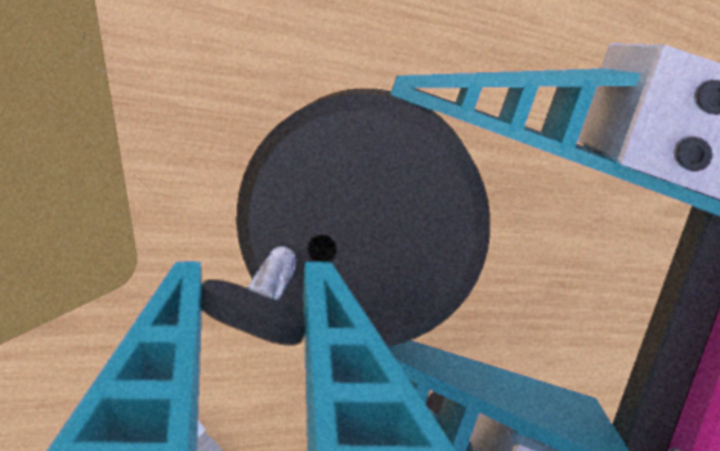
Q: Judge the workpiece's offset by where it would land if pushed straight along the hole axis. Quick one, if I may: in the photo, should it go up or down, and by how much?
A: Up, 1 mm

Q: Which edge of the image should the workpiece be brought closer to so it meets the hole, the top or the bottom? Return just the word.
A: top

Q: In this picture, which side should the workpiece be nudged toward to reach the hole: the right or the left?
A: It should be nudged toward the right.

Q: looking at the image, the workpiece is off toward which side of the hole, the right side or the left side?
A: the left side
